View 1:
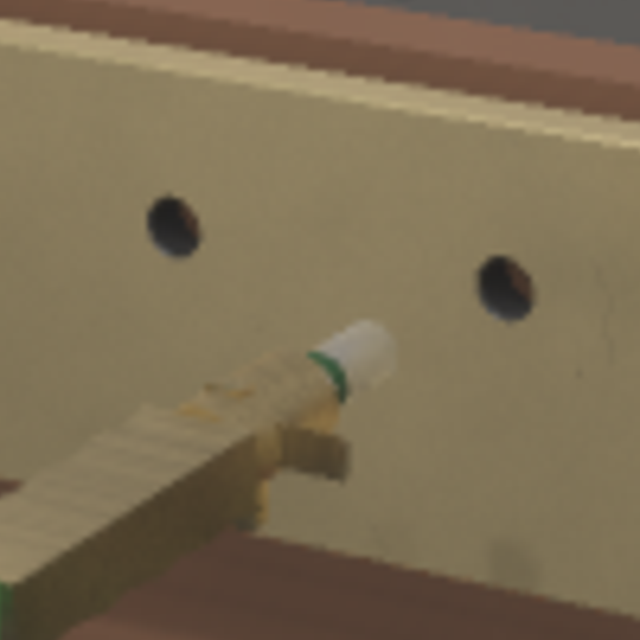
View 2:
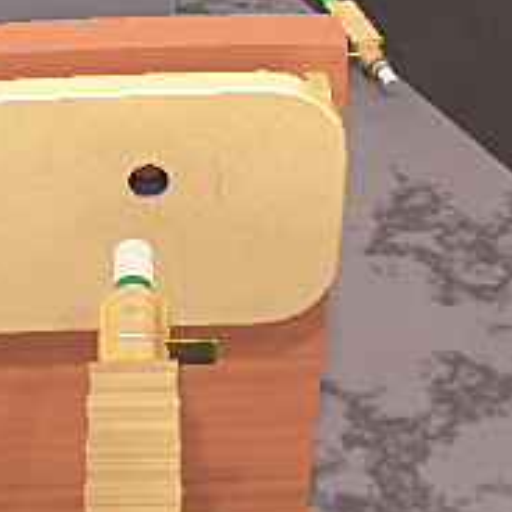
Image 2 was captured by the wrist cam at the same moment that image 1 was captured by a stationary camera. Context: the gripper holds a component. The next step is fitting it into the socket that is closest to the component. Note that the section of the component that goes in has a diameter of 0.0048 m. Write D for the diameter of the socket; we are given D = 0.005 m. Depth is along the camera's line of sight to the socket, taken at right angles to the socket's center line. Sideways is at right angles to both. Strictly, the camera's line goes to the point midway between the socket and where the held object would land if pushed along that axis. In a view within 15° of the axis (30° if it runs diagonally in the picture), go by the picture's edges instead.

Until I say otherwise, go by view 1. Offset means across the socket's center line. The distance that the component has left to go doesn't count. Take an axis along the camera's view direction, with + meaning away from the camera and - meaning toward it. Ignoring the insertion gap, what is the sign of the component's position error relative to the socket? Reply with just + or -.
+
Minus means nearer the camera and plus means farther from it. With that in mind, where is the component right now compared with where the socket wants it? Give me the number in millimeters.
+2.5 mm
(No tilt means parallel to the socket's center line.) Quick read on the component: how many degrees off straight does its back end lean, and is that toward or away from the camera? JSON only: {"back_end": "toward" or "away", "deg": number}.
{"back_end": "away", "deg": 4}
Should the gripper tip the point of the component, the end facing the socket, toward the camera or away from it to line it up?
Away from it
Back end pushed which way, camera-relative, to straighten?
Toward the camera.
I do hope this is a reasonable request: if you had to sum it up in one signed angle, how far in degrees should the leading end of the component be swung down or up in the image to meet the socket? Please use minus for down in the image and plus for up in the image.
-2°
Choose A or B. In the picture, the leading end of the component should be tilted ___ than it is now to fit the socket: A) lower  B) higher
A
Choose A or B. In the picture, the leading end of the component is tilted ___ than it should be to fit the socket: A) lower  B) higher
B
